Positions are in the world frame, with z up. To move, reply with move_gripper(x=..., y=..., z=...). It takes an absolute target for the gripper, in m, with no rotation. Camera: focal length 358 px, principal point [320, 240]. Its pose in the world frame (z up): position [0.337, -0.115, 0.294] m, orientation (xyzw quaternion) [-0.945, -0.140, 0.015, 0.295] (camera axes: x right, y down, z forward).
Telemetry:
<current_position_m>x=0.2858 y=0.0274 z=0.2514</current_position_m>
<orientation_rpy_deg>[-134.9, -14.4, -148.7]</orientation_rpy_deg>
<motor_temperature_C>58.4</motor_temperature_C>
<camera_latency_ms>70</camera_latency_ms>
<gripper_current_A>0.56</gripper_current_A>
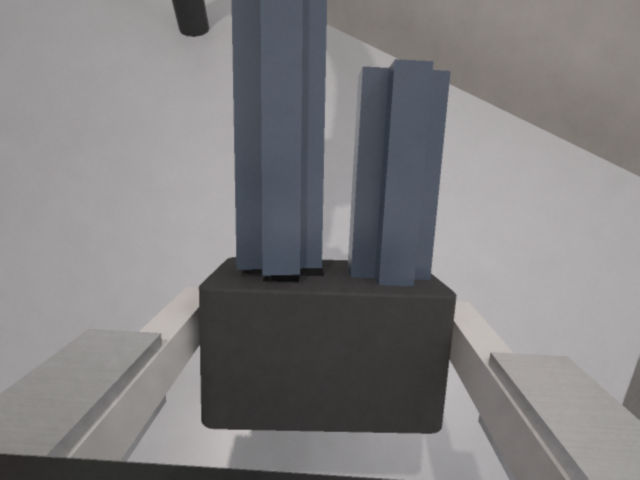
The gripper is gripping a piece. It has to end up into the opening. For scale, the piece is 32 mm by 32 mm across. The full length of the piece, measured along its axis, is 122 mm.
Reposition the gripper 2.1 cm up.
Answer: move_gripper(x=0.2858, y=0.0274, z=0.2724)
